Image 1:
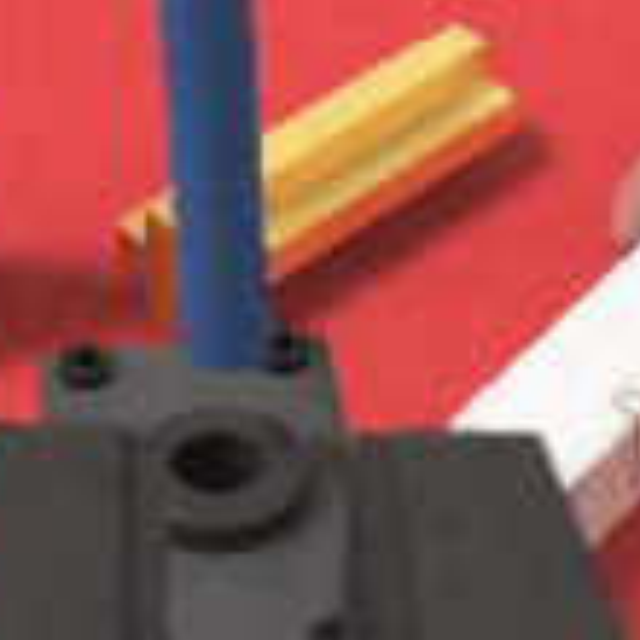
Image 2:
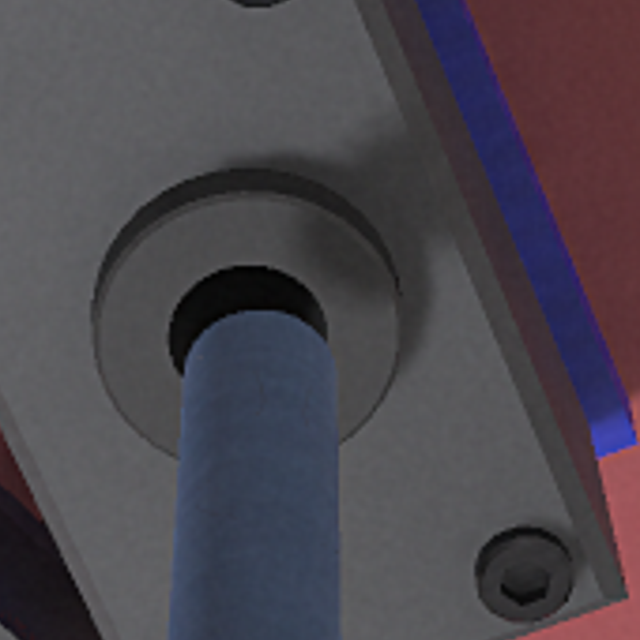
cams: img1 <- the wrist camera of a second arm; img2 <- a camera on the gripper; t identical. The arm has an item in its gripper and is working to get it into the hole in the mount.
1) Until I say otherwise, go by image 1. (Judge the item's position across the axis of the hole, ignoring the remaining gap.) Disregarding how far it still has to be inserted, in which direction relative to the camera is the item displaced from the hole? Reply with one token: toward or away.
away
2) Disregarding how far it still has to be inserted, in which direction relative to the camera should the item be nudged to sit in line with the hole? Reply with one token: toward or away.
toward
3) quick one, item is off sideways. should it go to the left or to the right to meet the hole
to the left
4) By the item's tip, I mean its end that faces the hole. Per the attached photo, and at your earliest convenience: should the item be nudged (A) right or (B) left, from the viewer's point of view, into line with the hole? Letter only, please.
B
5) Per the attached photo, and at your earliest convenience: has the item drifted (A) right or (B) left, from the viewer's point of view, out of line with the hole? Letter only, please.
A
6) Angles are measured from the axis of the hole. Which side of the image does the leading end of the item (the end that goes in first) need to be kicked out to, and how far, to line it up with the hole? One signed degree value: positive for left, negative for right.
2°
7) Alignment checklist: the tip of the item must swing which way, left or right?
left
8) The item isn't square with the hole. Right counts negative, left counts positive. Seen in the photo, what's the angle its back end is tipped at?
2°
